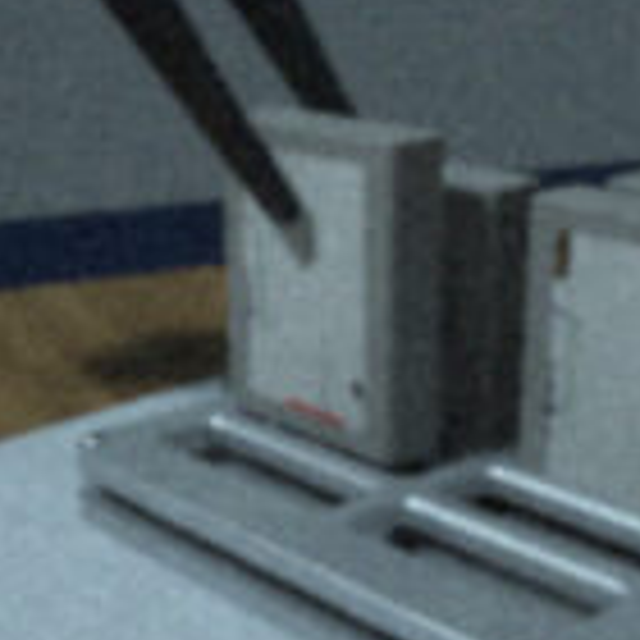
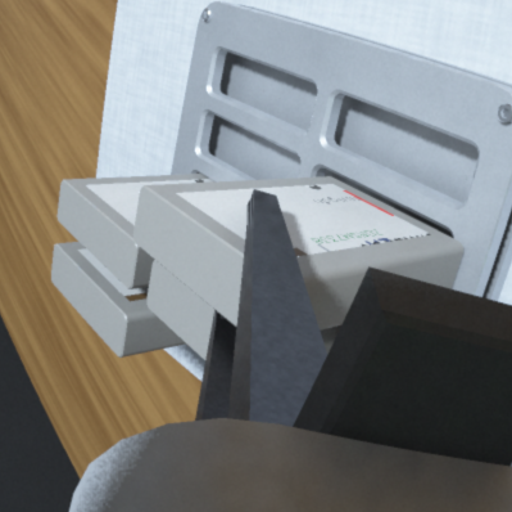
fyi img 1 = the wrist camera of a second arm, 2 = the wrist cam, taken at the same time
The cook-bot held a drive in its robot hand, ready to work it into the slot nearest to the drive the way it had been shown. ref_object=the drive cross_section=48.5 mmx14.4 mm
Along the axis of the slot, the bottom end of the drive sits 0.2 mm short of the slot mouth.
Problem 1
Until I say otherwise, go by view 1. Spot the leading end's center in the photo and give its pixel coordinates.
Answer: [329, 425]

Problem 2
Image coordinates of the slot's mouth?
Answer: [345, 433]

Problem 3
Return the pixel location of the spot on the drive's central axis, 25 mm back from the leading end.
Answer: [329, 306]

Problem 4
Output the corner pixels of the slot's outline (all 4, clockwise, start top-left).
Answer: [237, 411], [292, 395], [461, 457], [405, 478]

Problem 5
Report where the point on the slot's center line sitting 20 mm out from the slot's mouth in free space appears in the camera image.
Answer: [345, 337]

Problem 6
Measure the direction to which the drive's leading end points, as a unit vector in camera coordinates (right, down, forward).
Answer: [0.00, 0.94, 0.34]

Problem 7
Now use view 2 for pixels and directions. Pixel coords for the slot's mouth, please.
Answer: [372, 223]

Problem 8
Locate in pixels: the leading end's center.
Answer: [384, 232]

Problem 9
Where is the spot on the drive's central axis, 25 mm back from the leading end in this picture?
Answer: [318, 241]

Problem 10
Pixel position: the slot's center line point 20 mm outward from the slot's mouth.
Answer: [319, 230]

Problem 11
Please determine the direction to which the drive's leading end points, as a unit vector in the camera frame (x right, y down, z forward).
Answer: [0.77, -0.04, 0.64]

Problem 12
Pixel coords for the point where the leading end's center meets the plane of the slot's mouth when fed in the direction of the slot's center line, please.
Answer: [385, 232]

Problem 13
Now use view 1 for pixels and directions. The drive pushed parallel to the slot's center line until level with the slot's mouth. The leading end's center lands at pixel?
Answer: [329, 426]

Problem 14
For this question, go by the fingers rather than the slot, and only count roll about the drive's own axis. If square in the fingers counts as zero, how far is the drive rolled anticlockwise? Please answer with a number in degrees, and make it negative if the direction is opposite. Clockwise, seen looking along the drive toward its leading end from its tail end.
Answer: 8

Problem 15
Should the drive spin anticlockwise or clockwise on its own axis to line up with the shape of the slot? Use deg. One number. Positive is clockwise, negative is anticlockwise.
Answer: 0

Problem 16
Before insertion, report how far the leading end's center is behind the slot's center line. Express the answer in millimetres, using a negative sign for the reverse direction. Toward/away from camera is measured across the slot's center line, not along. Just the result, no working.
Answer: 3.8

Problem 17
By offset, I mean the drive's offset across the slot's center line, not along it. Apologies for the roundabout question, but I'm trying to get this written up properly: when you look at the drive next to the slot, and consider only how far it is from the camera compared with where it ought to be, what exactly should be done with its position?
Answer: Move it closer to the camera
